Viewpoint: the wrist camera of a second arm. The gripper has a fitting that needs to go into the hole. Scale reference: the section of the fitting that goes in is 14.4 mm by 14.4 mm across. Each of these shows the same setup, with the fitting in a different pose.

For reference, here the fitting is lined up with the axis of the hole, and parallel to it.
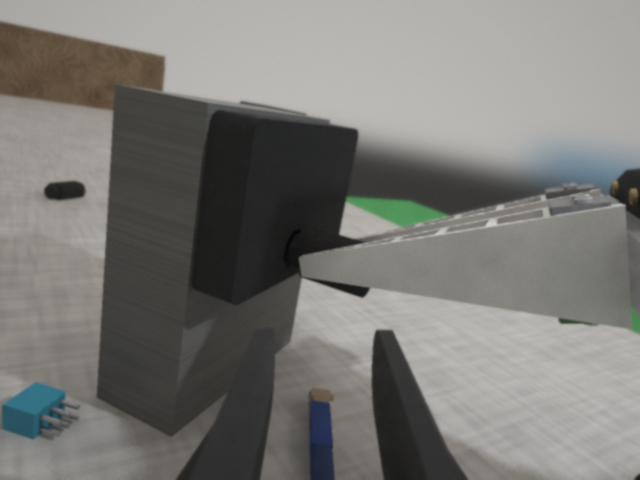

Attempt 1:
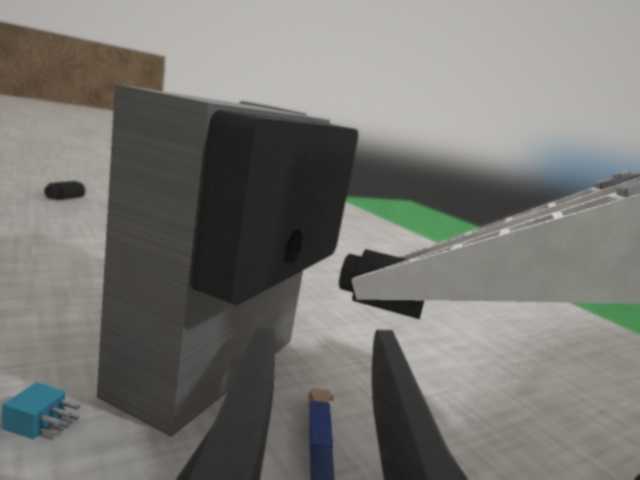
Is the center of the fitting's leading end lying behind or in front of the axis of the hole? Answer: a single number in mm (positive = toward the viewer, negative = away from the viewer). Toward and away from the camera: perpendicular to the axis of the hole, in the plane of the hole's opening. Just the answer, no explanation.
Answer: -0.4
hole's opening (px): [293, 248]
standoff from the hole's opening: 24.8 mm

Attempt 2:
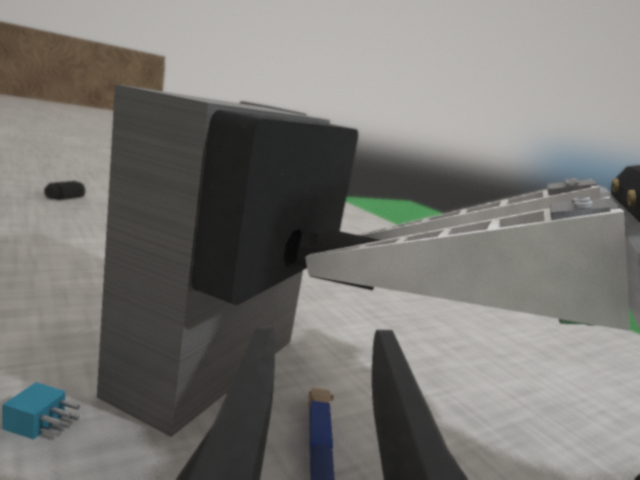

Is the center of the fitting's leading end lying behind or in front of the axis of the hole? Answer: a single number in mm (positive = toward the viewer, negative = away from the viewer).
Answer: -1.7
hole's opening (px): [293, 248]
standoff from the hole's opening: 2.3 mm

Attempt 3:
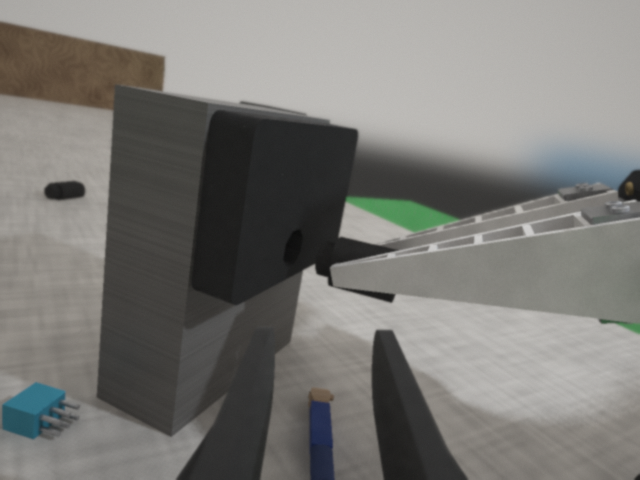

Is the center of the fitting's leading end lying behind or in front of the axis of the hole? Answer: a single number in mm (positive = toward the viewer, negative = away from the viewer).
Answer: -6.1
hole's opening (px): [293, 248]
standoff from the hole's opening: 11.2 mm

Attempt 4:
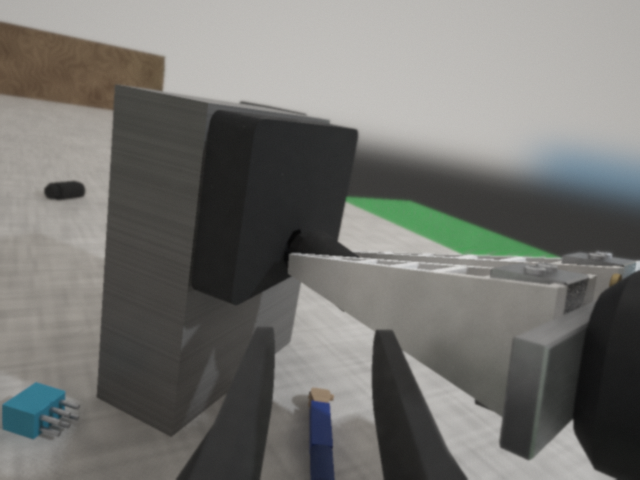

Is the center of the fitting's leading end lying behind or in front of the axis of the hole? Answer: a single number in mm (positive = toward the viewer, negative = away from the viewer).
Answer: -1.1
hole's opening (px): [293, 248]
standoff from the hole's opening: 3.1 mm

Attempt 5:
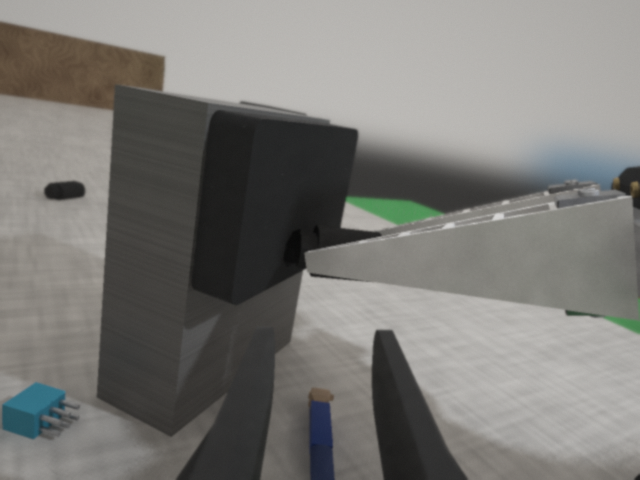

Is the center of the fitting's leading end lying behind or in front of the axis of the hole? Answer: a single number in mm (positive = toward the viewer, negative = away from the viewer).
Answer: +4.1
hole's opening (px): [293, 248]
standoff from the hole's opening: 4.1 mm

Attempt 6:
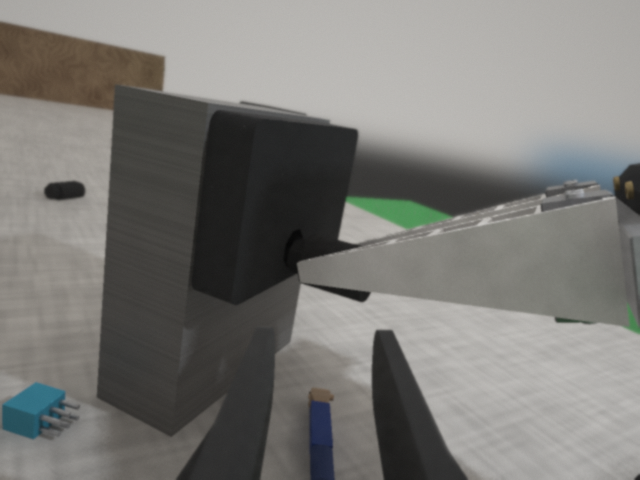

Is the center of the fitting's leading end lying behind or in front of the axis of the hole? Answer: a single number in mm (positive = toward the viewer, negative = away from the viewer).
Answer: -0.7
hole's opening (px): [293, 248]
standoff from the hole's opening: 1.7 mm

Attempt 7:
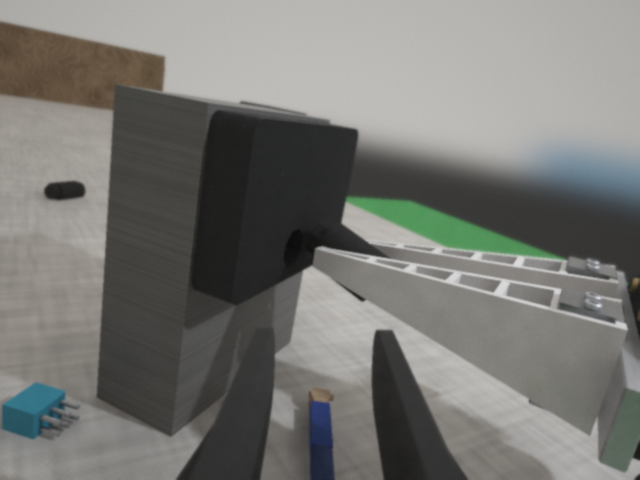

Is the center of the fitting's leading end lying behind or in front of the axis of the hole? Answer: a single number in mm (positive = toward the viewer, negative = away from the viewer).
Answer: -7.8
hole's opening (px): [293, 248]
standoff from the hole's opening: 4.9 mm
